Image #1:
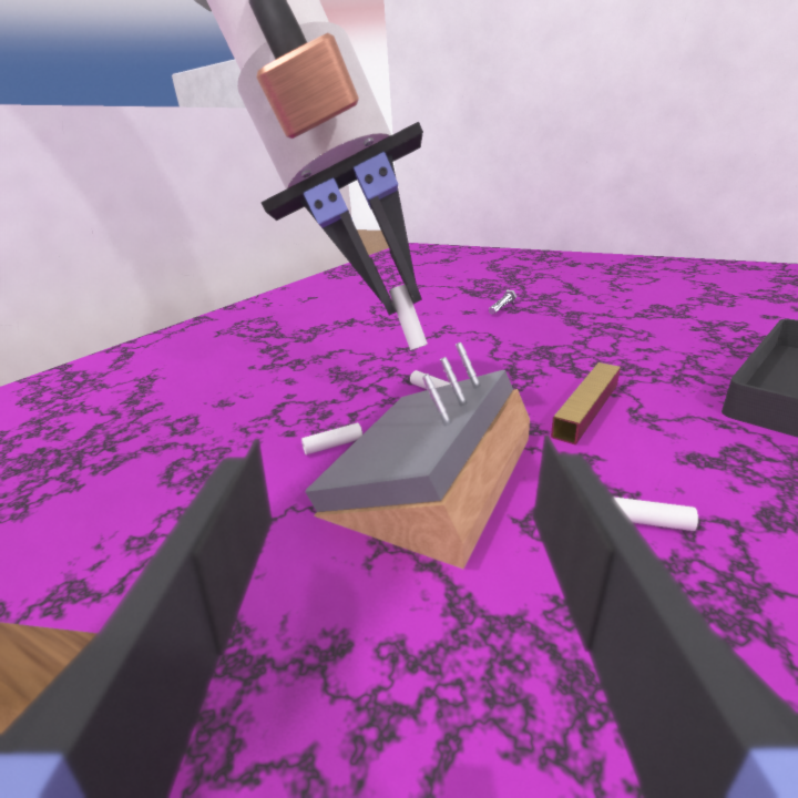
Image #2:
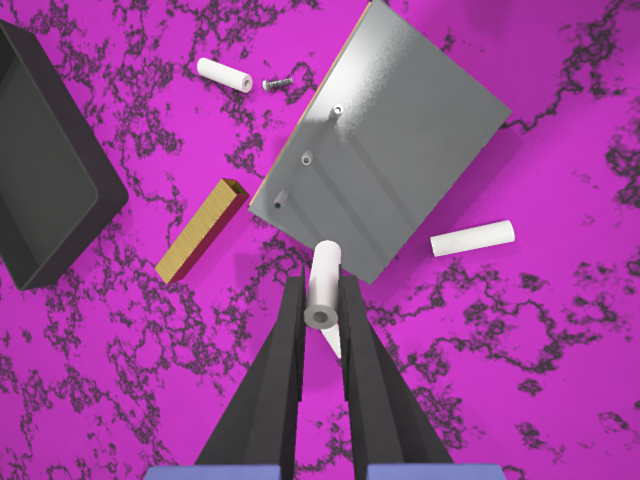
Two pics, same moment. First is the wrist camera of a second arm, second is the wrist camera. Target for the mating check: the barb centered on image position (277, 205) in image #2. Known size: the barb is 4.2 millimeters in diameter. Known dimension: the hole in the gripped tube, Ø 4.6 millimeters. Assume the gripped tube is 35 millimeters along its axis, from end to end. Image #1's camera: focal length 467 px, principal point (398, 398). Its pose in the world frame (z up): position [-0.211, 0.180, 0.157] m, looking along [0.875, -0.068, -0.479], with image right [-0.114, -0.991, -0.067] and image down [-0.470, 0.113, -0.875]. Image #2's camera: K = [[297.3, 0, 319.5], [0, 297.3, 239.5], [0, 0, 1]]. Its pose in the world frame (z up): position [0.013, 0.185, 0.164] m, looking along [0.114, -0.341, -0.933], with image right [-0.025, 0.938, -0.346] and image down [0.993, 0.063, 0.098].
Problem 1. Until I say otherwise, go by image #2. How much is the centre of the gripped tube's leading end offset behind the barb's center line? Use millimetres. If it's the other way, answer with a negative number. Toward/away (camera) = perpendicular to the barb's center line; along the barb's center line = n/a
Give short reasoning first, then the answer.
Image #2: leading end at (328, 251), barb at (277, 205)
Image #1: leading end at (418, 347), barb at (458, 343)
Let g be the gap along the axis, d the offset away from image #2's camera, and s the offset to the right in image #2
s ≈ 22.0 mm
In image #2 it looks 5.8 mm out along the axis: 0.27 g + 0.9 d - 0.34 s = 5.8
In image #1 it looks 7.1 mm out along the axis: 0.98 g + 0.2 d + 0.02 s = 7.1
Solving: g = 4.0 mm, d = 13.5 mm
Answer: 13.5
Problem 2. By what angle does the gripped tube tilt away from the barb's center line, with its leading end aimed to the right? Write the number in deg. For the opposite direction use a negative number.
3
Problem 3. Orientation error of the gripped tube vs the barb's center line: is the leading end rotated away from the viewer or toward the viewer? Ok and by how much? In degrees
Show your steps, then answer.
Leading end at (328, 251)
30 mm back along its center line: (321, 305)
If it were straight, that would be at (330, 290)
The difference has a component of 17.8 px away from the viewer
At about 2.94 px/mm, that's 17.8 / 2.94 = 6.1 mm
Its back end leans asin(6.1 / 30) = 12° that way, so its leading end points toward the viewer
Answer: 12 degrees toward
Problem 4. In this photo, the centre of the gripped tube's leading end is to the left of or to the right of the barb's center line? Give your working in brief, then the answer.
Leading end at (328, 251), barb at (277, 205)
Gap along the axis ≈ 4.1 mm
Pushed straight on, it lands at (327, 247)
Its miss has a component of 56.2 px to the right
Scale that way ≈ 2.56 px/mm
Offset = 56.2 / 2.56 = 22.0 mm
Answer: Right
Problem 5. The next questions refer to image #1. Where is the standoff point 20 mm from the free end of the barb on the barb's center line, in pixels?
(442, 308)
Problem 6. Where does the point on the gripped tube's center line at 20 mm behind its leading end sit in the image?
(406, 313)
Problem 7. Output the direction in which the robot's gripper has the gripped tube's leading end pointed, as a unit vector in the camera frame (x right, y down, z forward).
[0.35, 0.94, 0.07]
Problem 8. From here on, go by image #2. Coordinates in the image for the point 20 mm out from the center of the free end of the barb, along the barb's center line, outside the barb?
(269, 220)
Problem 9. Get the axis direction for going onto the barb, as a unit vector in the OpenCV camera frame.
[0.00, -0.35, 0.94]
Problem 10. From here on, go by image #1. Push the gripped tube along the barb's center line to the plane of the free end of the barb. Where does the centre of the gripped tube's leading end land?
(422, 353)
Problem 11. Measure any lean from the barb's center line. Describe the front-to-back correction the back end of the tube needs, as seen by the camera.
Leaning toward the camera
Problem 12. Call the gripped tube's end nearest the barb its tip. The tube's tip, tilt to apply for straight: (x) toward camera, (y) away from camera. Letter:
y
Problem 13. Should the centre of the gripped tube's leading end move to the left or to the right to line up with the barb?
Right
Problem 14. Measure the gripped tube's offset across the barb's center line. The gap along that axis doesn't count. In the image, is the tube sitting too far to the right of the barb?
No
